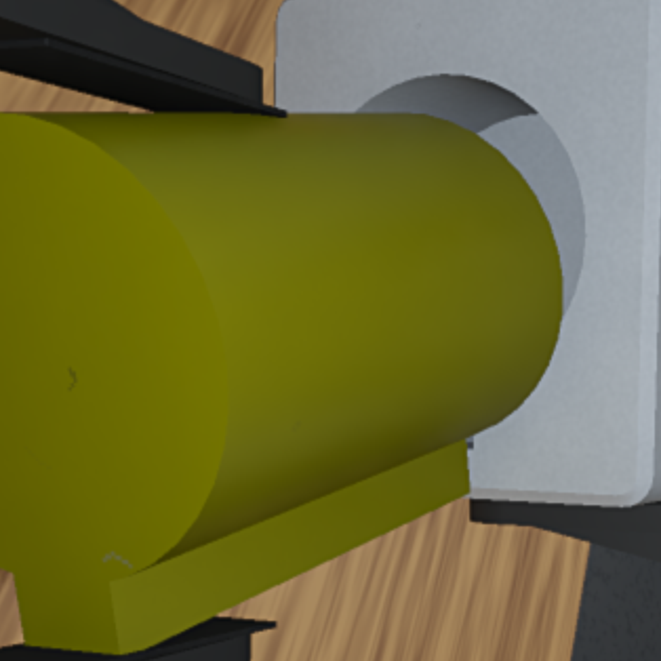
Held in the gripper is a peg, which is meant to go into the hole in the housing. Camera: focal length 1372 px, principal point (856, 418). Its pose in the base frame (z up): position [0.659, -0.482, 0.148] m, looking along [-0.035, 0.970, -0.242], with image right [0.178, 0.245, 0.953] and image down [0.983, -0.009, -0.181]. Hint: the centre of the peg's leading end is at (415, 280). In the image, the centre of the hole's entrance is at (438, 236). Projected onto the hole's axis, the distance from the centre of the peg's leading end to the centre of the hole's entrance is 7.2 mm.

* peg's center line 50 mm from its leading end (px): (69, 349)
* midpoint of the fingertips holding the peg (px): (230, 368)
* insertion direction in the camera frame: [0.27, -0.01, 0.96]
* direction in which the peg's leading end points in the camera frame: [0.28, -0.21, 0.94]
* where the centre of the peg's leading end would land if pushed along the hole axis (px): (448, 285)
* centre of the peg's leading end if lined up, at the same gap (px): (404, 229)
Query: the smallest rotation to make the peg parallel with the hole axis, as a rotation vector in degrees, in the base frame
[-3, 0, -11]
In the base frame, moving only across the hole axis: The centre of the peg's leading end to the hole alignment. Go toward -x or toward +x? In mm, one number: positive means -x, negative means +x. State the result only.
6.3
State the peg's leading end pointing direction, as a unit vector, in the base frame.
[-0.19, 0.98, 0.08]
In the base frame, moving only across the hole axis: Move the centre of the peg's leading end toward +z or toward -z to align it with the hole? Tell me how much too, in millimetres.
-z, 0.2 mm
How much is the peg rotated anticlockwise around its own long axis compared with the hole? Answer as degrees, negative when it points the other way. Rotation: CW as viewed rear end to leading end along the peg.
0
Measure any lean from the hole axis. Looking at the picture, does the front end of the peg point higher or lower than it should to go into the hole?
higher
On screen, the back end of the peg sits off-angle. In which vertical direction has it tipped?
Down
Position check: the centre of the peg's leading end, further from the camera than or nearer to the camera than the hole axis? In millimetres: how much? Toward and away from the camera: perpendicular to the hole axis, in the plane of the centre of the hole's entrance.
nearer, 2.5 mm
